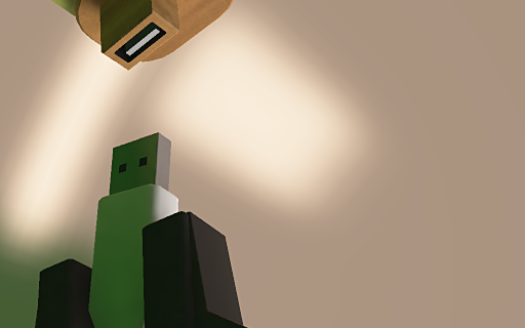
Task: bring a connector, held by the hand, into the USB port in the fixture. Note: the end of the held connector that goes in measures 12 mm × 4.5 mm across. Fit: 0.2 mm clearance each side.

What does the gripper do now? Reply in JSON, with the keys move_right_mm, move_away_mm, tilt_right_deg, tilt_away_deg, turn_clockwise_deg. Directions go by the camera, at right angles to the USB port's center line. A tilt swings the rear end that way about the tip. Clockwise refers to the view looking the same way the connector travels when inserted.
{"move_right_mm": 0.9, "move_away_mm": 0.8, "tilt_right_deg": 7, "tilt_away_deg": -8, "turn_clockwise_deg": -6}
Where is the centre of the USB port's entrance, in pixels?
x=139, y=43
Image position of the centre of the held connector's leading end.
x=141, y=144
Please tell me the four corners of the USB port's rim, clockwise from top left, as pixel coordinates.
x=113, y=53, x=152, y=21, x=167, y=32, x=128, y=63
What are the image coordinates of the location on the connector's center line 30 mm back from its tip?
x=131, y=285
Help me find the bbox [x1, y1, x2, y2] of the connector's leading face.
[112, 131, 172, 155]
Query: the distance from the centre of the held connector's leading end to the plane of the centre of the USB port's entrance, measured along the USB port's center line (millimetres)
28 mm
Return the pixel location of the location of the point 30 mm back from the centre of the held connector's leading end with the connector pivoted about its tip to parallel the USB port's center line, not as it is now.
x=149, y=278
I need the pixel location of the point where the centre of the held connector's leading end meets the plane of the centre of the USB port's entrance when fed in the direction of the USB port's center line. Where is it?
x=135, y=40
